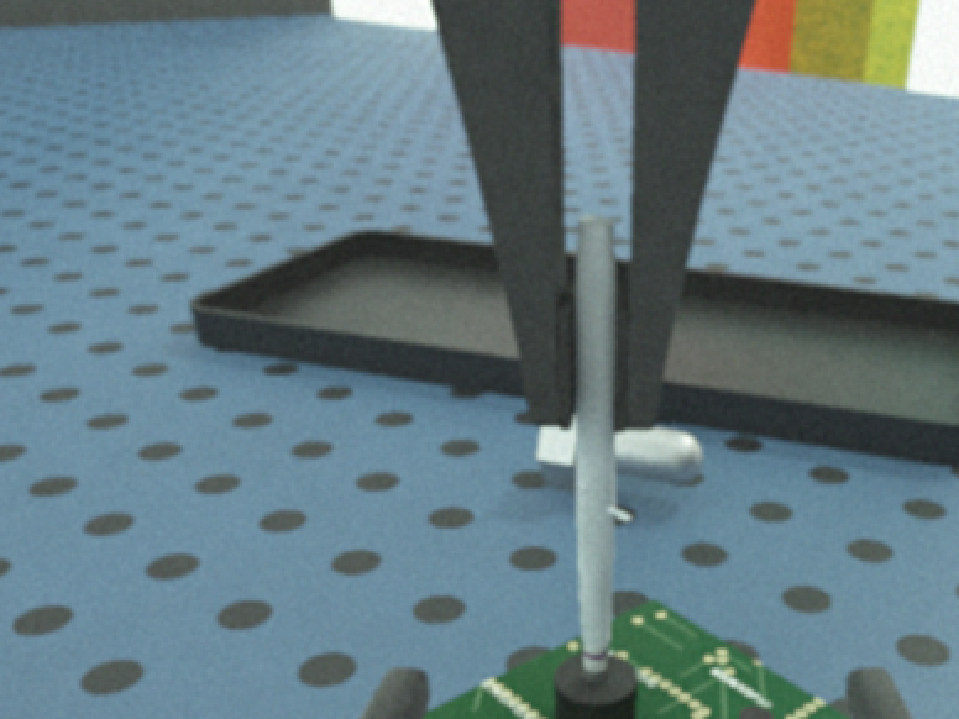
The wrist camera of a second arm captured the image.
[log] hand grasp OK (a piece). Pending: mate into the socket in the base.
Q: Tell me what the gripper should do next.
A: It's lined up and straight, so push it straight in.
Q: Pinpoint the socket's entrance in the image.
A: (595, 677)
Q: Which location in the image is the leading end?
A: (595, 676)
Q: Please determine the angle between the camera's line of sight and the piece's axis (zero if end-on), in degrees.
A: 52
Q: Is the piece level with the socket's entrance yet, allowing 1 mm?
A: Yes
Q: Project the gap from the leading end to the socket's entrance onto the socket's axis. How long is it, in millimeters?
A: 0.2 mm
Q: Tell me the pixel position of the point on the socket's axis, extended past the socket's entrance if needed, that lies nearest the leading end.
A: (595, 676)
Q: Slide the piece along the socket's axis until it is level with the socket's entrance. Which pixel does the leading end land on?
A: (595, 677)
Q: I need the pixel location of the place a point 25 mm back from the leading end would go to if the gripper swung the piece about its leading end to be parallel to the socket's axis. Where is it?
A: (596, 539)
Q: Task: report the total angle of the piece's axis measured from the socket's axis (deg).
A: 0
